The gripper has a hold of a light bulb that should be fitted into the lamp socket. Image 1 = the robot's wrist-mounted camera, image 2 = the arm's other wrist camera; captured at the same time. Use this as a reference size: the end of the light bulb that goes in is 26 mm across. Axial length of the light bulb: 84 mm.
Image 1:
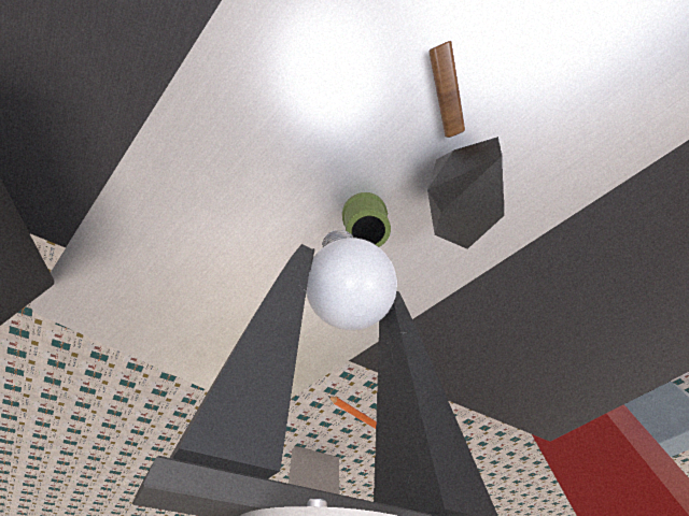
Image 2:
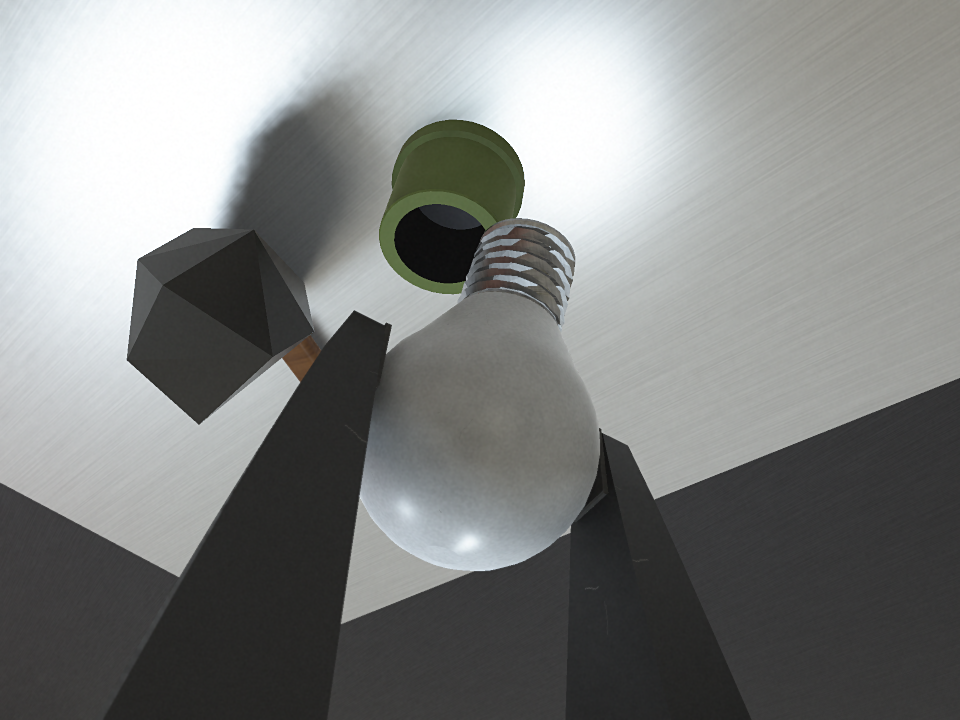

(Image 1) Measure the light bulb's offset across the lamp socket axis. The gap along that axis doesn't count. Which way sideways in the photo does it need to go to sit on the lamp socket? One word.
right
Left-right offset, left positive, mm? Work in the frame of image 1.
24.3 mm
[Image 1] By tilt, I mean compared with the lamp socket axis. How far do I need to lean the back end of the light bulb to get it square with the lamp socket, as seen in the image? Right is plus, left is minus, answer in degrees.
-7°
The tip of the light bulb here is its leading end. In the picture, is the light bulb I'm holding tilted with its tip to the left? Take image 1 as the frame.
Yes
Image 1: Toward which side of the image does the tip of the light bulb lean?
Left
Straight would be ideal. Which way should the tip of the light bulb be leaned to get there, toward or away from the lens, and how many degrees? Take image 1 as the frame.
Toward the lens, 6°
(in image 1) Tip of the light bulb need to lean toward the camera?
Yes
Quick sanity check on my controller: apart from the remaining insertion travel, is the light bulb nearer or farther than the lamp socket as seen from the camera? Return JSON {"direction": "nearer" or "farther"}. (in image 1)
{"direction": "farther"}
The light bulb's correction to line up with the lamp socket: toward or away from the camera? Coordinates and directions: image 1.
Toward
